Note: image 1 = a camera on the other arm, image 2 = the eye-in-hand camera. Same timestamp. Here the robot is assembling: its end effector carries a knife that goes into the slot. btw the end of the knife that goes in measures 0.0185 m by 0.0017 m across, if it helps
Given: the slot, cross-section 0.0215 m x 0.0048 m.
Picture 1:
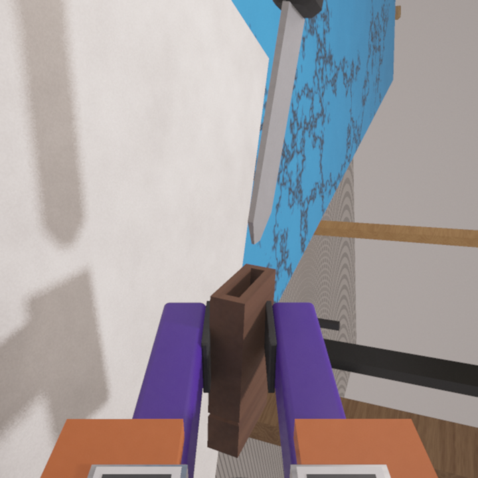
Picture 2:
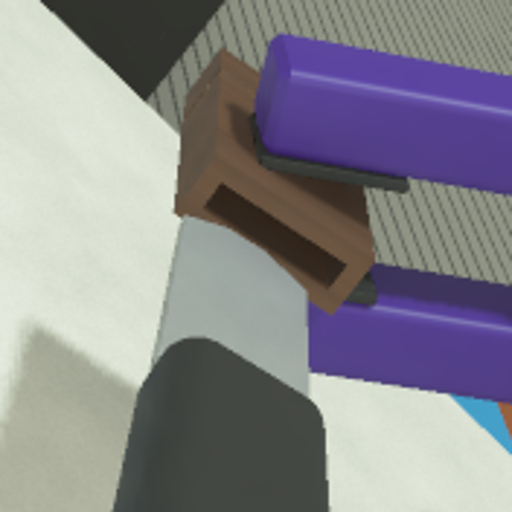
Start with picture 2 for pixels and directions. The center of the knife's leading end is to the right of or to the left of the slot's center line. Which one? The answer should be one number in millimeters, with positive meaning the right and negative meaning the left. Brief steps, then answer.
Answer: Leading end at (244, 241), slot at (275, 237)
Gap along the axis ≈ 10.9 mm
Pushed straight in, it lands at (244, 212)
Its miss has a component of 30.5 px to the left
Scale that way ≈ 7.21 px/mm
Offset = 30.5 / 7.21 = 4.2 mm
Answer: -4.2
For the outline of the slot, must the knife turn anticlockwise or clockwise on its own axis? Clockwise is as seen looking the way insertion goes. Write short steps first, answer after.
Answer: Across its leading end, its midline runs from (225, 230) to (262, 253)
Matched to the slot, that would run from (226, 229) to (262, 253)
So it's rolled about 2° anticlockwise
Answer: Clockwise
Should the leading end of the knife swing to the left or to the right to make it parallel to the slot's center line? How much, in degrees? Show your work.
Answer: Leading end at (244, 241)
50 mm back along its center line: (234, 364)
If it were straight, that would be at (242, 413)
The difference has a component of 7.3 px to the left
At about 9.19 px/mm, that's 7.3 / 9.19 = 0.8 mm
Its tail end leans asin(0.8 / 50) = 1° that way, so its leading end points to the right
Answer: 1° left
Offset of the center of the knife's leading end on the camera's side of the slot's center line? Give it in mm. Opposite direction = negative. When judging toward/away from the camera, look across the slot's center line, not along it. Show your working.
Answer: Picture 2: leading end at (244, 241), slot at (275, 237)
Picture 1: leading end at (255, 242), slot at (245, 281)
Let g be the gap along the axis, d the offset away from picture 2's camera, and s the offset to the right in picture 2
s ≈ -4.2 mm
In picture 2 it looks 0.5 mm out along the axis: 0.38 g + 0.93 d + 0.02 s = 0.5
In picture 1 it looks 12.1 mm out along the axis: 0.91 g - 0.11 d - 0.4 s = 12.1
Solving: g = 11.0 mm, d = -3.9 mm
Answer: +3.9
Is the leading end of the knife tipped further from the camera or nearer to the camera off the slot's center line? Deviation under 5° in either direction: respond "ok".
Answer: Further
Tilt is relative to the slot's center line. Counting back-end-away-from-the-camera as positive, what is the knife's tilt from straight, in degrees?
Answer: -7 degrees
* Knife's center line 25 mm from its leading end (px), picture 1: (269, 159)
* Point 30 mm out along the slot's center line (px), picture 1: (250, 182)
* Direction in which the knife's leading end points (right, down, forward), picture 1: [-0.15, 0.95, 0.28]
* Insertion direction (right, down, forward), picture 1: [-0.04, 0.95, 0.32]
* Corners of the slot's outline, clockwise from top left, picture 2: (221, 182), (347, 265), (327, 290), (201, 208)
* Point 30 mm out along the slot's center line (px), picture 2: (278, 326)
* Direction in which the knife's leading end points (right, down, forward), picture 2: [0.02, -0.28, 0.96]
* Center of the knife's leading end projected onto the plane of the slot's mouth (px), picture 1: (254, 275)
